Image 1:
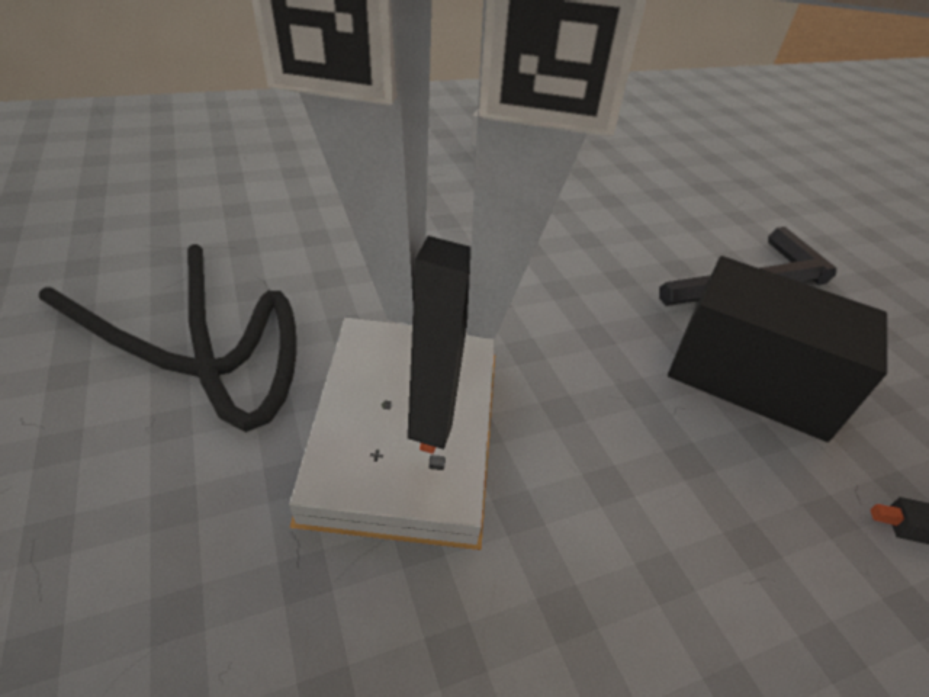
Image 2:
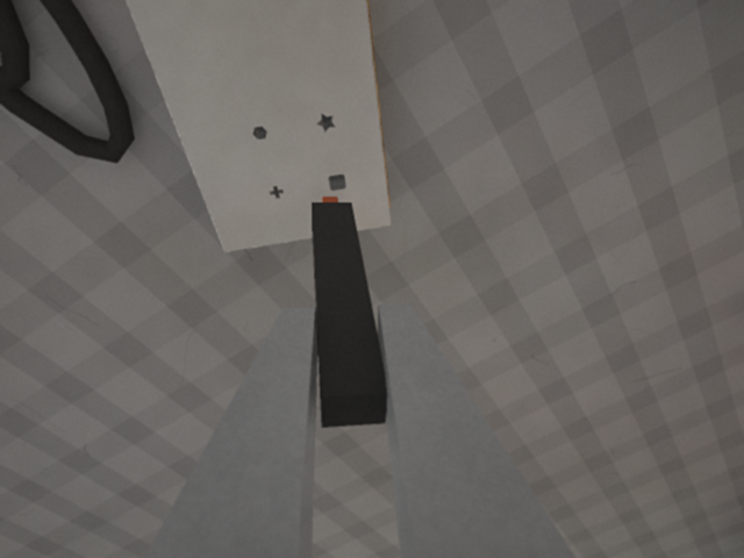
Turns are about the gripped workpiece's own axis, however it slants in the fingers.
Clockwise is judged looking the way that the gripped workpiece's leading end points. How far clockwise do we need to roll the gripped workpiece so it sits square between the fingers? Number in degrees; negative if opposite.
-4
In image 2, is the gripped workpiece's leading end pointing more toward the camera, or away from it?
away
